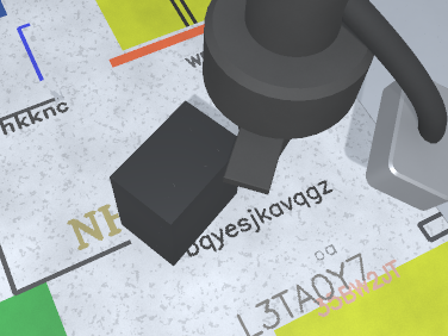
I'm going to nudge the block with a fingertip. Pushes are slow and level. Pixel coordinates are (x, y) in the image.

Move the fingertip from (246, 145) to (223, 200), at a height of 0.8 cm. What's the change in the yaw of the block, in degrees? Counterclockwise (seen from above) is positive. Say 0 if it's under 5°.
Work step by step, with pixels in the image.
In the image, it goes mostly down.
The center of mass is at (179, 186). Projected to the push's height, it's at (179, 204).
The push's line passes right of the center of mass.
Pushing down, right of the center of mass, turns it clockwise.
Answer: -30
